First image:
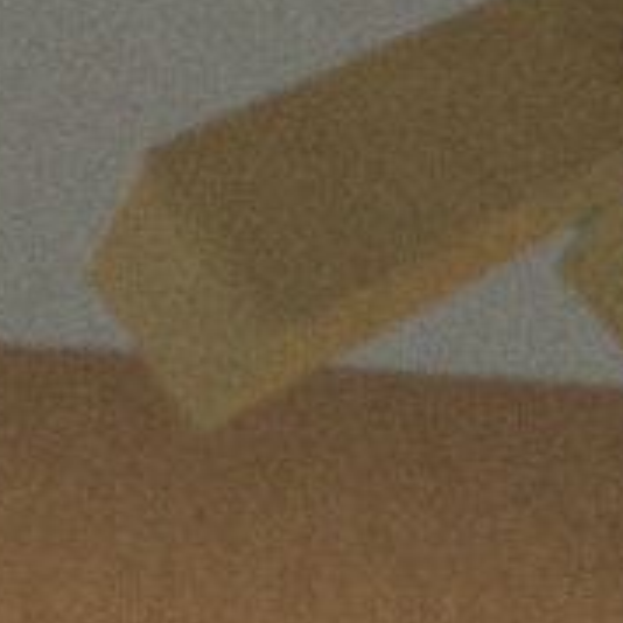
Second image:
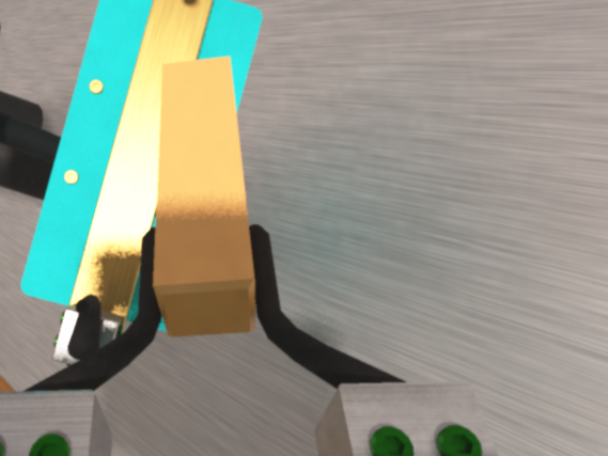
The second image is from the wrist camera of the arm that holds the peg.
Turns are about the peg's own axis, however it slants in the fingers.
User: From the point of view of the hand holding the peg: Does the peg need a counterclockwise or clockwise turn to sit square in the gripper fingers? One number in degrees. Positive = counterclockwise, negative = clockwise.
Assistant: -6
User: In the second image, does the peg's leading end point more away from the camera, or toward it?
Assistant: away
